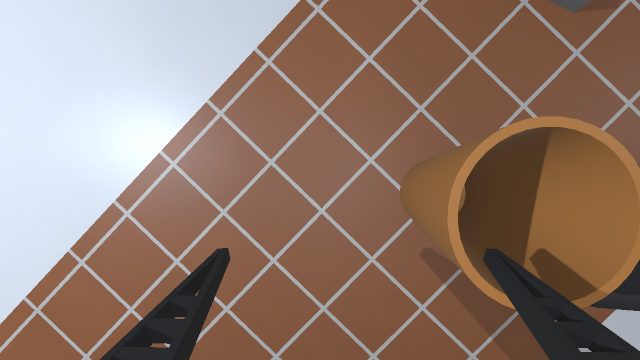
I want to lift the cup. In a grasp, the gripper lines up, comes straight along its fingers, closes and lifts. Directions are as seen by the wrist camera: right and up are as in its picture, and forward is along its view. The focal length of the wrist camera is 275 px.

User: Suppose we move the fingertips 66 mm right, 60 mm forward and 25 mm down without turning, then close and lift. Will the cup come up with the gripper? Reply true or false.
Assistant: false

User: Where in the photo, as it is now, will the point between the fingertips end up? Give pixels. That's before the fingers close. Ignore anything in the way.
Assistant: (457, 268)

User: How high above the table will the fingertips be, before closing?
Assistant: 38 mm
